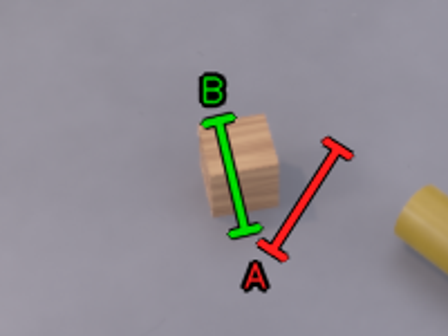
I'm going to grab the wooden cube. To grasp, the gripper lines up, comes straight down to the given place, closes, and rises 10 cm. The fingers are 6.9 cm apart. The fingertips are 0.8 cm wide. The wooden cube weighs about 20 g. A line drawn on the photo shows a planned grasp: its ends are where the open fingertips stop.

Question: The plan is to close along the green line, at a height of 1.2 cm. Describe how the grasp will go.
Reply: It's held firmly, and lifts cleanly.
